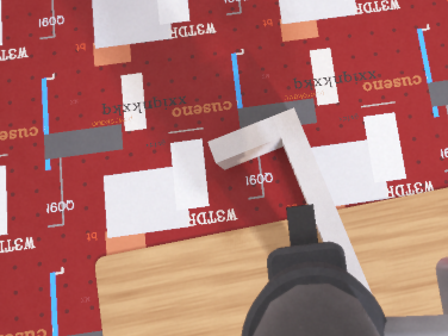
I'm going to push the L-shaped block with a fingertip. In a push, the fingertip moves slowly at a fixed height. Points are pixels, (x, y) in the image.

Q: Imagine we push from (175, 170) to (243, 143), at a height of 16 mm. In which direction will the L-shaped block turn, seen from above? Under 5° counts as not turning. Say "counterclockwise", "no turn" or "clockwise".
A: clockwise
